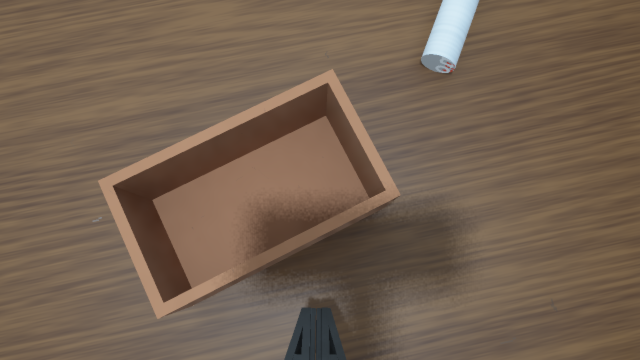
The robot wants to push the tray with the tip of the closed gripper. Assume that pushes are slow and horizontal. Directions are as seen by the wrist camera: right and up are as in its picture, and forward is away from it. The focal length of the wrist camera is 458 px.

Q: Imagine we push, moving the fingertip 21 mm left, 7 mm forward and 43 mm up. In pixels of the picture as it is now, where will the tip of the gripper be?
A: (260, 201)

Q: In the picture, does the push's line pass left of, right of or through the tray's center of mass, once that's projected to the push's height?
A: Through it

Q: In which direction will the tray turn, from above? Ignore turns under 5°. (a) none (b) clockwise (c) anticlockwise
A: a

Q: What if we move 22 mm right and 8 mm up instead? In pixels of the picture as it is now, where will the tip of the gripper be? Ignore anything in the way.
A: (376, 298)
